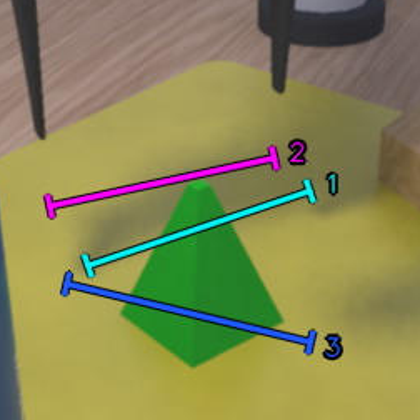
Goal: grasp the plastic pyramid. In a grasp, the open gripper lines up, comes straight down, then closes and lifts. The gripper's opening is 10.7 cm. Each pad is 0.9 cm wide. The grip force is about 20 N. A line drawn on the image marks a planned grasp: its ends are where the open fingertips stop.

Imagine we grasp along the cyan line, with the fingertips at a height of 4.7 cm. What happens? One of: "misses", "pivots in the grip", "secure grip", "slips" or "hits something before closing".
secure grip
